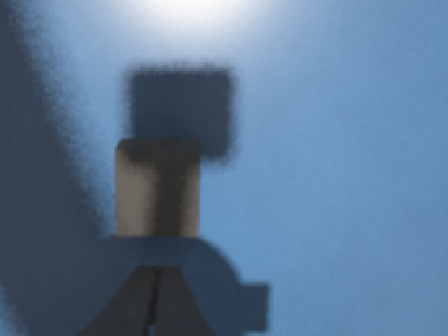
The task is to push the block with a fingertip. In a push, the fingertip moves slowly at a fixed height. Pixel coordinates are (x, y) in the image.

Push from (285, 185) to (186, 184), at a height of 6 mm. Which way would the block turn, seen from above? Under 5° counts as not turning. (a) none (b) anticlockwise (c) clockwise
a
